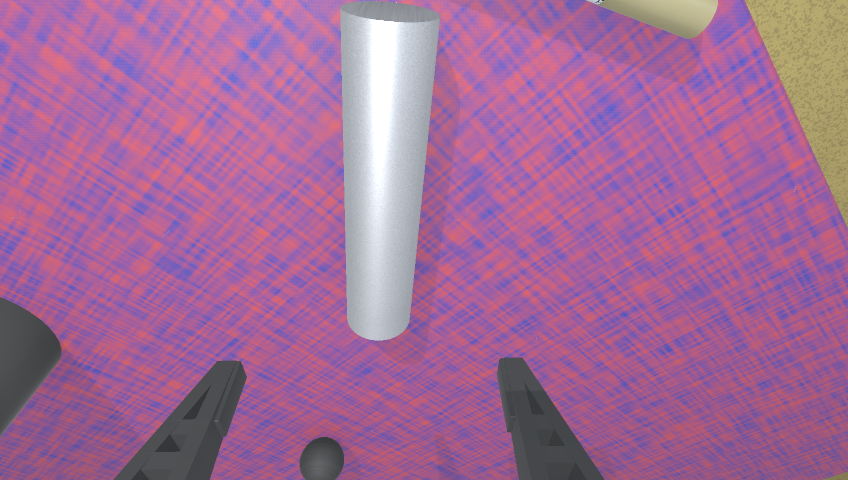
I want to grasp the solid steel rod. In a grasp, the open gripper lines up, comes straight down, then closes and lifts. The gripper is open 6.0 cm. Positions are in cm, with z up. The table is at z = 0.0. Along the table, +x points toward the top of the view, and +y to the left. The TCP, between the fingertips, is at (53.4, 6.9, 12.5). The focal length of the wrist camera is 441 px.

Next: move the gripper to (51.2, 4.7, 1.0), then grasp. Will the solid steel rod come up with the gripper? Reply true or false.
false

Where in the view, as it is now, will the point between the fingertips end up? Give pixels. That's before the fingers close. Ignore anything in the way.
(438, 194)
